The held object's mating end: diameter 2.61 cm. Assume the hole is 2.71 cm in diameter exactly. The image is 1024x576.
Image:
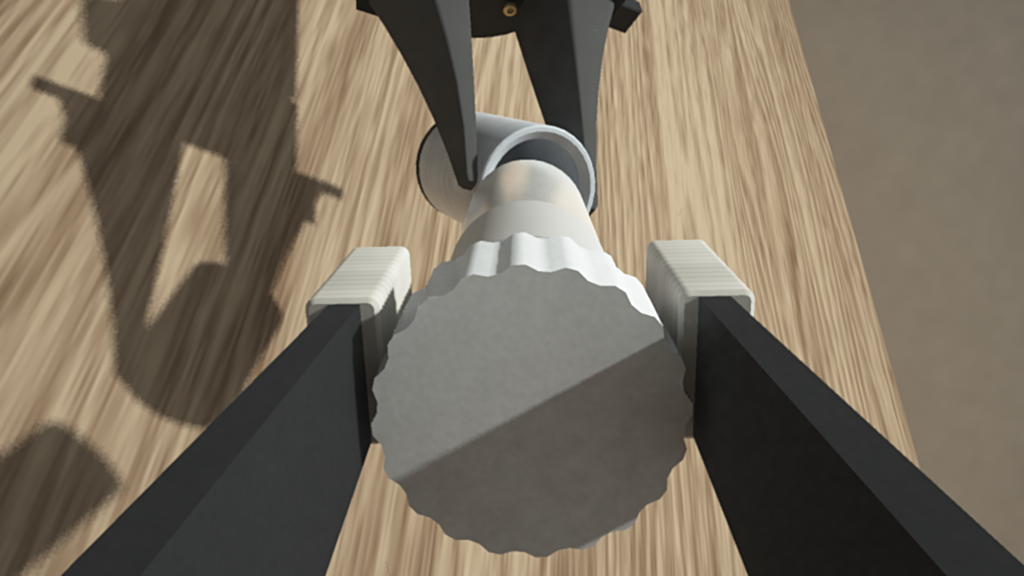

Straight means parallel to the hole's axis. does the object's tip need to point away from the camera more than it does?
no
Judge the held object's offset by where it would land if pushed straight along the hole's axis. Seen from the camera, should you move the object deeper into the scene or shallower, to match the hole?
Deeper
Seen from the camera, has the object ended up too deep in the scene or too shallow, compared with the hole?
Too shallow
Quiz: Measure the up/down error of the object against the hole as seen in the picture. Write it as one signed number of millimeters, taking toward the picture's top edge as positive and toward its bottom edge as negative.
-7 mm
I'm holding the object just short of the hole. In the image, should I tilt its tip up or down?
Down
